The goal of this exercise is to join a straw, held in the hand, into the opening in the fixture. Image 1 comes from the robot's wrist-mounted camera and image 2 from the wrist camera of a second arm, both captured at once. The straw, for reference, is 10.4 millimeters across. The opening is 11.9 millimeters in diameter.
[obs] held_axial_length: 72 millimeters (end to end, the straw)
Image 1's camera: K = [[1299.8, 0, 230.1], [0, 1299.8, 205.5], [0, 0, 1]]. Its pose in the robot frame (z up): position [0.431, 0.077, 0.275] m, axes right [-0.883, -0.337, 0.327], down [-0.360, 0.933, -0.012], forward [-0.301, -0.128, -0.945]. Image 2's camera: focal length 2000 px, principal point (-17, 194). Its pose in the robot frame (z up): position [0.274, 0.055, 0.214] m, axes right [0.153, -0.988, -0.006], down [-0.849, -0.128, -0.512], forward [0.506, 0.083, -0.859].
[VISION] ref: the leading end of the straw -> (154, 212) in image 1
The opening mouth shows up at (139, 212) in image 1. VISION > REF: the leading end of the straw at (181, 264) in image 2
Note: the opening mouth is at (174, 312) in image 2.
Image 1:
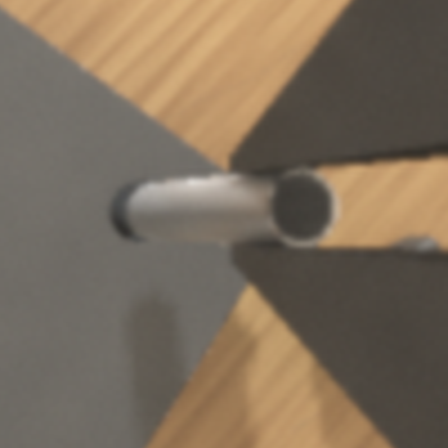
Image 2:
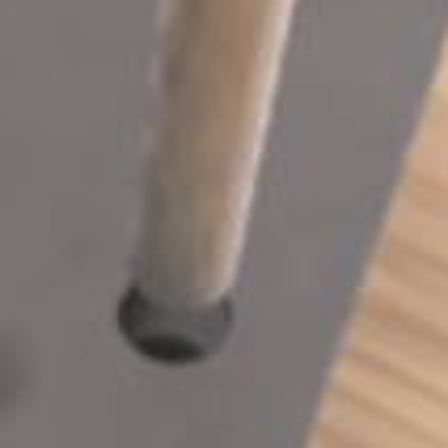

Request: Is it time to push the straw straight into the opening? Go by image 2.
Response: Yes. It's lined up and straight, so push it straight in.
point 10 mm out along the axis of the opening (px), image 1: (153, 212)
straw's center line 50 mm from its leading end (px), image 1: (245, 209)
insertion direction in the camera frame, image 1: [-0.33, 0.01, 0.94]
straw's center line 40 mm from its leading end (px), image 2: (221, 25)
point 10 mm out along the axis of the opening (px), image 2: (181, 265)
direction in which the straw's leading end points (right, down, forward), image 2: [0.01, 0.51, 0.86]
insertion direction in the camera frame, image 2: [0.01, 0.51, 0.86]
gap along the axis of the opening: 10.2 mm
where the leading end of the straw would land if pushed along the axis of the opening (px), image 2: (174, 312)
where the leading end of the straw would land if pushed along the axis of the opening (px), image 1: (139, 212)
